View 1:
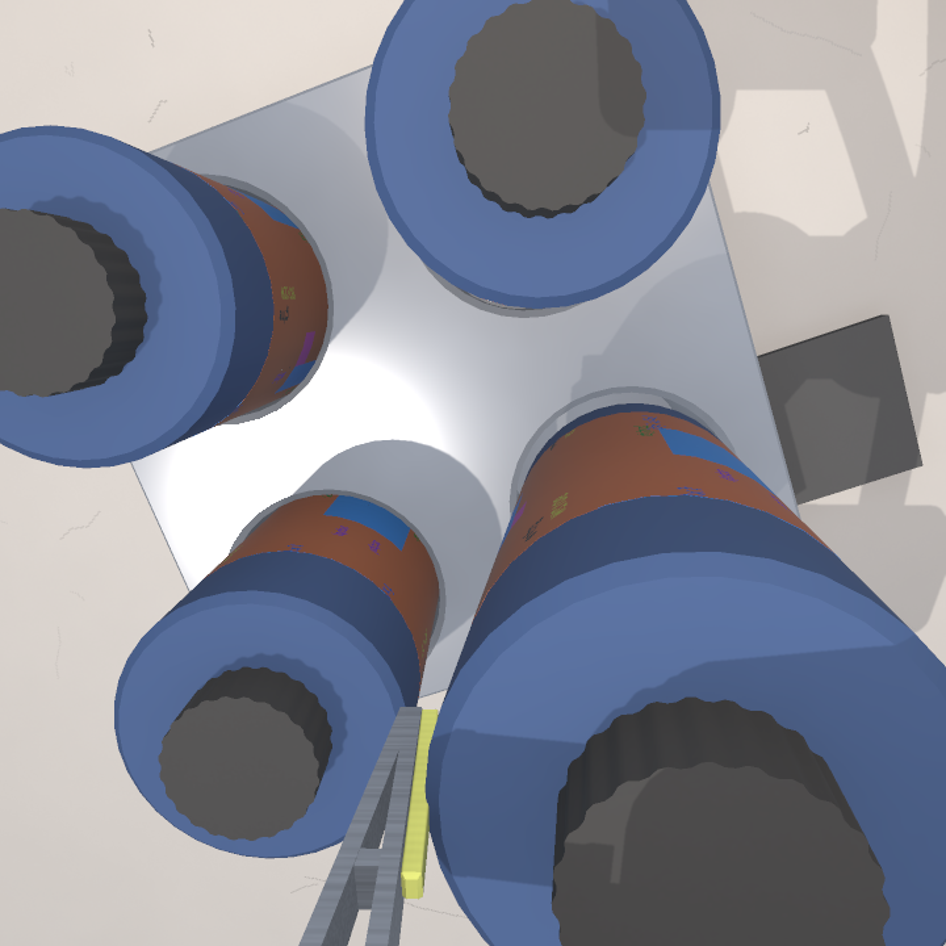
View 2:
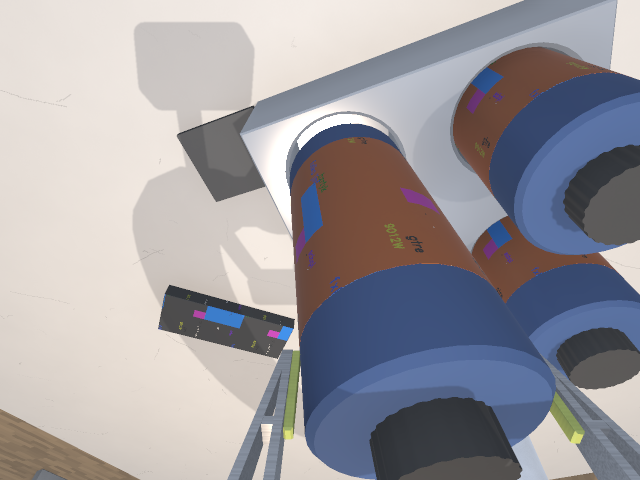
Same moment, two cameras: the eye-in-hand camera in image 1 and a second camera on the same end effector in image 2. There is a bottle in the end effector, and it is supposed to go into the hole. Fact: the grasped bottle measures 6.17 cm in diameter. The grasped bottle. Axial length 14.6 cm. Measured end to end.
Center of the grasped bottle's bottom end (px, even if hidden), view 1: (631, 512)
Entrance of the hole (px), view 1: (626, 503)
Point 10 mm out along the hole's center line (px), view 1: (632, 512)
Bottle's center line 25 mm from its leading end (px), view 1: (636, 538)
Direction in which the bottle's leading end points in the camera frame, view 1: [0.14, -0.21, 0.97]
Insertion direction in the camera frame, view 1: [0.02, -0.22, 0.98]
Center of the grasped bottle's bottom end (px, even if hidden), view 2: (346, 178)
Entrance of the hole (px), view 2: (345, 172)
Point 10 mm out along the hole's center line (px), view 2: (346, 180)
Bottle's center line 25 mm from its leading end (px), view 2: (354, 202)
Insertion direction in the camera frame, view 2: [0.02, -0.59, 0.81]
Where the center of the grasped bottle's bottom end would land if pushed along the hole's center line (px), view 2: (345, 172)
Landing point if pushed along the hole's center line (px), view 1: (626, 504)

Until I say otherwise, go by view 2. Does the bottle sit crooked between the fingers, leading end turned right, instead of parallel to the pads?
No

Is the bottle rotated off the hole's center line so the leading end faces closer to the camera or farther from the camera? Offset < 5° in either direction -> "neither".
neither

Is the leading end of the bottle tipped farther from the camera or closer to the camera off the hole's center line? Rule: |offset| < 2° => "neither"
neither

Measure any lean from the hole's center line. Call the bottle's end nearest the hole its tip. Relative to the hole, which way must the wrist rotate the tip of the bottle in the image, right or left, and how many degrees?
Right, 7 degrees

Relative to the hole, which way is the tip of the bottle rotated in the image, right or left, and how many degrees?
Left, 7 degrees

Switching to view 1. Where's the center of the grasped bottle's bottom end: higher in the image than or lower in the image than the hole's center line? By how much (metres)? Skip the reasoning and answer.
0.0004 m lower

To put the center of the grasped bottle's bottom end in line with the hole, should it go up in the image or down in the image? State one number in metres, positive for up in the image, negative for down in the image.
0.0004
